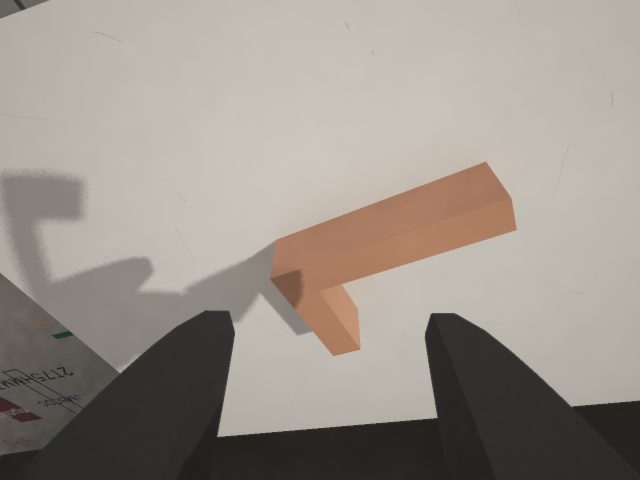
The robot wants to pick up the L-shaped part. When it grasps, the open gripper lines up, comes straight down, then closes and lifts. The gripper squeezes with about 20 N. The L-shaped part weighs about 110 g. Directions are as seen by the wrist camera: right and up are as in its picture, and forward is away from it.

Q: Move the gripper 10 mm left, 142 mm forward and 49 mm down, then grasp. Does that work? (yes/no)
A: no
